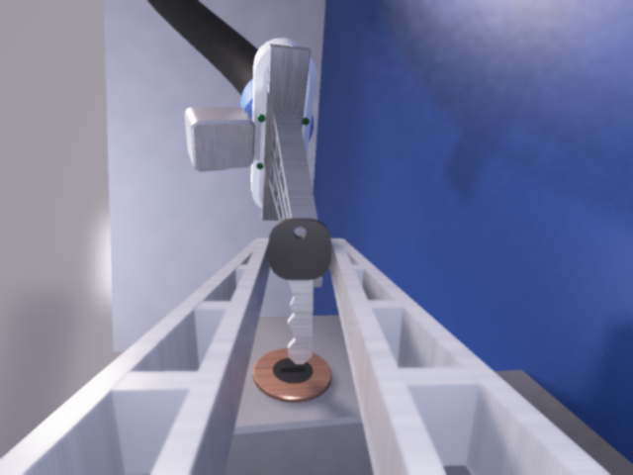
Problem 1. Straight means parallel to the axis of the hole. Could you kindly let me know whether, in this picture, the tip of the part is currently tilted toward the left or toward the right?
The tip is tilted toward the right.
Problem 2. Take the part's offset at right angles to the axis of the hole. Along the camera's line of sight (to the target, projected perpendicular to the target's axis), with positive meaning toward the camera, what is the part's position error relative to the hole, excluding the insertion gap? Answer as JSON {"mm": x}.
{"mm": 1}
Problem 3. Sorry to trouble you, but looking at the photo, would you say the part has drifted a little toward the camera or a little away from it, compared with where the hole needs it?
toward
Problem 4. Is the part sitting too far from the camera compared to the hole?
No
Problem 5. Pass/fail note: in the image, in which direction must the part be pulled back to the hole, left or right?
Left
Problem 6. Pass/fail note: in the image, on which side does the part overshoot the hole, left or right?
Right
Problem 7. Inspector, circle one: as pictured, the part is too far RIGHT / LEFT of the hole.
Right
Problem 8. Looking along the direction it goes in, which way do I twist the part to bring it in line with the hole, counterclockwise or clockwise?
Twist it 10° counterclockwise.
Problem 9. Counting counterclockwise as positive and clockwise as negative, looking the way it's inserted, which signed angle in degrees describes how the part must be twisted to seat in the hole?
10°
